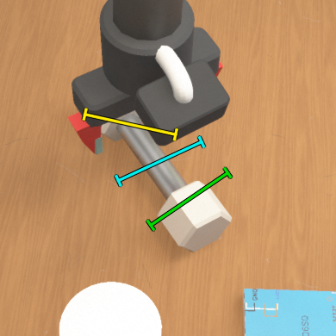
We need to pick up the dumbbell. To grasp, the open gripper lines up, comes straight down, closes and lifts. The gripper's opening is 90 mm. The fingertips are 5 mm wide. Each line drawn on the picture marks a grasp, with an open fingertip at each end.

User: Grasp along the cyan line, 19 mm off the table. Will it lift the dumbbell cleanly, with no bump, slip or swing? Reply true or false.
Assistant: true
